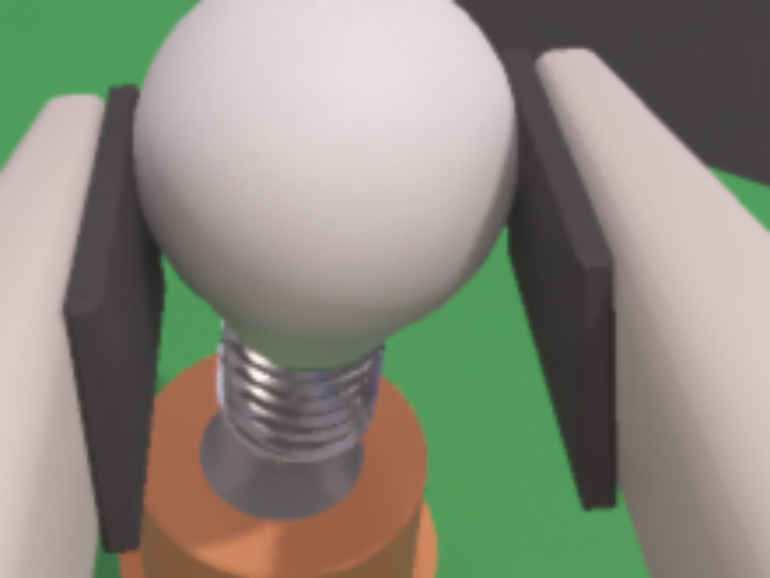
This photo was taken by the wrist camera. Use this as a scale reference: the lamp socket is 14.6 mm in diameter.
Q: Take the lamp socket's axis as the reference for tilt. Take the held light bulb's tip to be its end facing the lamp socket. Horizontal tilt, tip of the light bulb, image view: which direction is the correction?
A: Right
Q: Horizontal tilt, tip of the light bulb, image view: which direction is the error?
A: Left
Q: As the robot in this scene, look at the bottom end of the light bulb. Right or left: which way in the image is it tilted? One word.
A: left
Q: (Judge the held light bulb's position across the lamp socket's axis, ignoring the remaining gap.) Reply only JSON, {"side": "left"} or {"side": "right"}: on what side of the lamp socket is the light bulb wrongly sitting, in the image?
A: {"side": "right"}
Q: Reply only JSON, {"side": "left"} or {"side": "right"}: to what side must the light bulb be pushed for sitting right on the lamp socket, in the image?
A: {"side": "left"}
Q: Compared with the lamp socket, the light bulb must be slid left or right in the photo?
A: Left
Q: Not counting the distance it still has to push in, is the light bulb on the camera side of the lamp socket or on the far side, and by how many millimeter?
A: On the far side, 1 mm.
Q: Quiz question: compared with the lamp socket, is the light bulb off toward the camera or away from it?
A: Away from it
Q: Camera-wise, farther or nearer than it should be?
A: Farther
